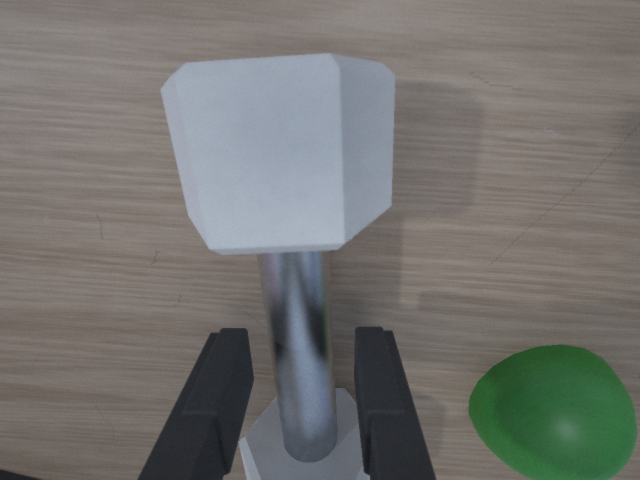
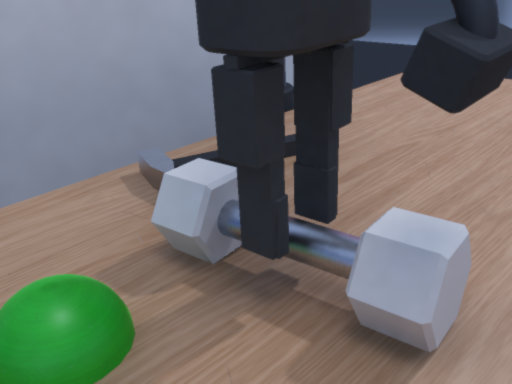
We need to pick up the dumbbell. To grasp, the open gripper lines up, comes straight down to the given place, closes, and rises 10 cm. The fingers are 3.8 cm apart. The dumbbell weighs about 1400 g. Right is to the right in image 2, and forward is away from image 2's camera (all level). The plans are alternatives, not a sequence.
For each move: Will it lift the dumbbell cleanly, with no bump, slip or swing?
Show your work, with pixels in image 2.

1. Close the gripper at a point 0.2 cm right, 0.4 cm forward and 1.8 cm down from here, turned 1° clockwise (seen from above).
Open fingertips: (276, 267) and (314, 240)
Their height above the table: 1.5 cm
Way in: clear.
The fingers overlap it by 2.5 cm from their tips.
Width at the pads: 2.4 cm
Once gripped, the pads press on it head-on.
Weight: about 1400 g
Center of mass: (294, 238), 0.2 cm horizontally from the middle of where it's gripped
The pads can hold that.
Answer: Yes.

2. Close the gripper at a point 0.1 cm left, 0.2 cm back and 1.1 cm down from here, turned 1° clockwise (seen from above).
Open fingertips: (271, 264) and (309, 237)
Their height above the table: 2.1 cm
Way in: clear.
The fingers overlap it by 1.9 cm from their tips.
Width at the pads: 2.4 cm
Once gripped, the pads press on it head-on.
Weight: about 1400 g
Center of mass: (294, 238), 0.0 cm horizontally from the middle of where it's gripped
The pads can hold that.
Answer: Yes.
